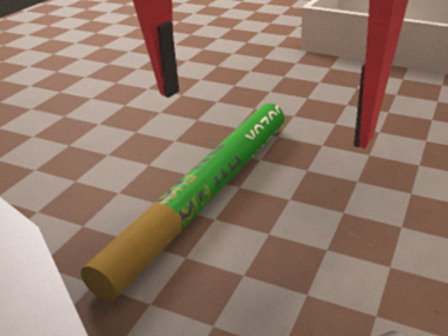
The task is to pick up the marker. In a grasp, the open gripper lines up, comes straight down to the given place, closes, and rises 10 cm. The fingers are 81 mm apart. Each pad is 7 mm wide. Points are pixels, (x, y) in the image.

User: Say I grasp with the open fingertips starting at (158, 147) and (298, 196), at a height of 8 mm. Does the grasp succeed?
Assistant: Yes
